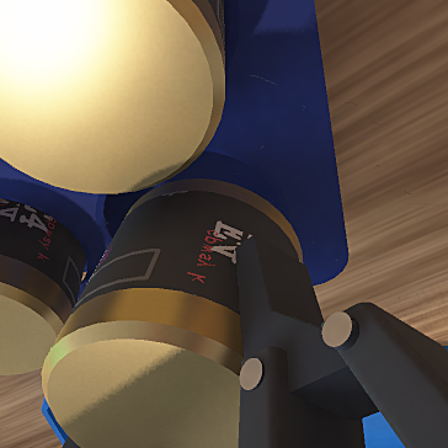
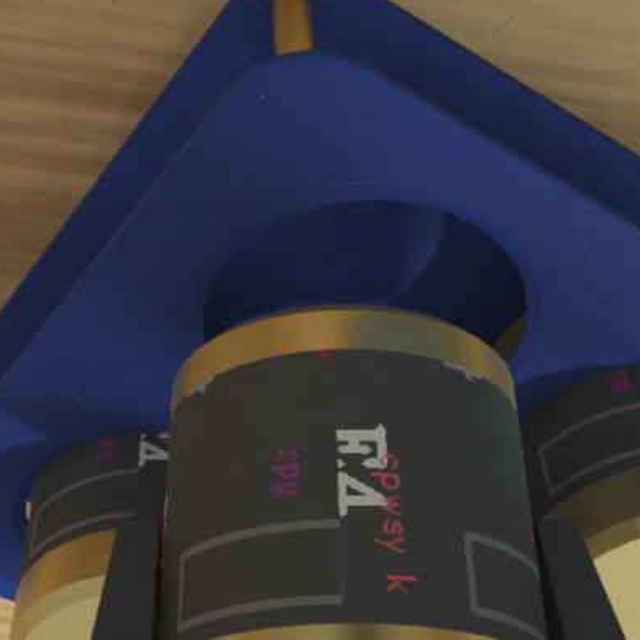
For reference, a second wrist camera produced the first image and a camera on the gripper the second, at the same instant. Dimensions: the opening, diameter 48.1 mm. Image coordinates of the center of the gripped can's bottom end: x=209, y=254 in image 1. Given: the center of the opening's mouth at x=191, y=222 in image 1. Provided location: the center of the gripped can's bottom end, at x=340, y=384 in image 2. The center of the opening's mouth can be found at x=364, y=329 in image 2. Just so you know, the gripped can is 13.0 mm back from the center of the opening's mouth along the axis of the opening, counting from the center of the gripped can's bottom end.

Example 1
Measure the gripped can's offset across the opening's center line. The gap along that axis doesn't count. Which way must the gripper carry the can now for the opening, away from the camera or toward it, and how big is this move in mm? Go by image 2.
Away from the camera, 3.2 mm.
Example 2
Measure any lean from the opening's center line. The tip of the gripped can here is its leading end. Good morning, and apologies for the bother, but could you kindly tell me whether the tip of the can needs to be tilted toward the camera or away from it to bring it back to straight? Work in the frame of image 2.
Away
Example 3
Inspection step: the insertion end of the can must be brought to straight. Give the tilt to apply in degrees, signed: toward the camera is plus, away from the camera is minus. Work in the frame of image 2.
-14°
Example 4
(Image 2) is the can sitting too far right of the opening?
no
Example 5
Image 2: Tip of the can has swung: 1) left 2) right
2
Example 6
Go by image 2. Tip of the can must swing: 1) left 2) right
1
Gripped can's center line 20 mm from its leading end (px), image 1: x=193, y=309
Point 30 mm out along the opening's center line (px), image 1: x=187, y=315
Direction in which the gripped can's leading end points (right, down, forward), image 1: [0.21, -0.56, 0.80]
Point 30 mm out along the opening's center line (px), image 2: x=384, y=497
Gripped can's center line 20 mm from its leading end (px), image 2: x=345, y=524
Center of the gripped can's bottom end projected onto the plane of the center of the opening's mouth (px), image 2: x=334, y=317
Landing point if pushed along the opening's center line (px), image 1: x=210, y=218
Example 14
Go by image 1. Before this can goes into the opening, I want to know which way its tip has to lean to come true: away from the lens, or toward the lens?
Toward the lens
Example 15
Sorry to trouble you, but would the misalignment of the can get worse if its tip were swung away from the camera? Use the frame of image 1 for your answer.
Yes
